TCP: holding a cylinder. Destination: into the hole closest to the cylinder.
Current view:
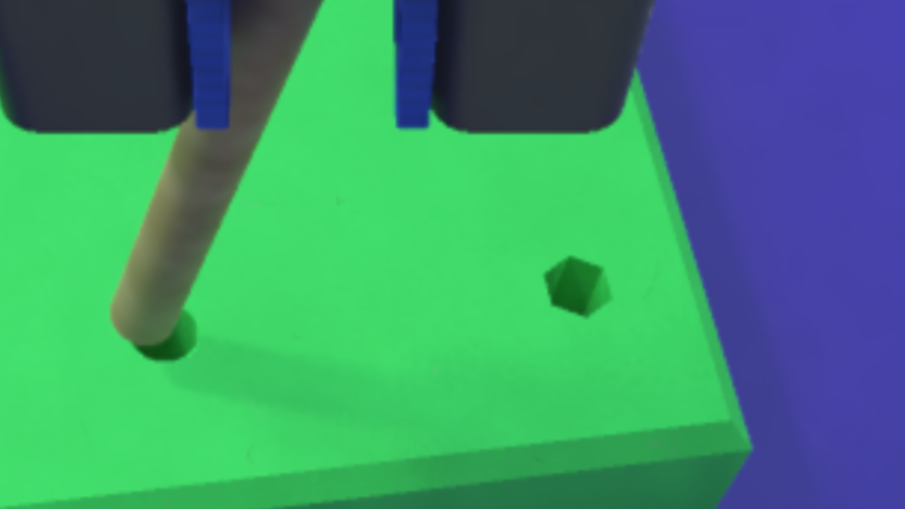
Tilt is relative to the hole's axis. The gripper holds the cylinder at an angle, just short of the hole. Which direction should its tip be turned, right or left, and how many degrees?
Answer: Right, 7 degrees
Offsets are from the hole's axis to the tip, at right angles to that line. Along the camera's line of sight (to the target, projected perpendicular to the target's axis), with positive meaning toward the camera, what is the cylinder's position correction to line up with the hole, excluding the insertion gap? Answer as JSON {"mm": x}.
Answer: {"mm": -2.3}
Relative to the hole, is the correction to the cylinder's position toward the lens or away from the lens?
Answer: Away from the lens
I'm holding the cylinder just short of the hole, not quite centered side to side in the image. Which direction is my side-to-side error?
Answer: Leftward.
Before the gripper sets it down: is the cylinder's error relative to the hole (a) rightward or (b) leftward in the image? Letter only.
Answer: b
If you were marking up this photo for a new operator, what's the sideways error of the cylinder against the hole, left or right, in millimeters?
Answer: Left, 1.5 mm
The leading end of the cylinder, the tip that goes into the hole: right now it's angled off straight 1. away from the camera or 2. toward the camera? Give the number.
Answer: 1
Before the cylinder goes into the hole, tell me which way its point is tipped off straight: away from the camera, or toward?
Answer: Away
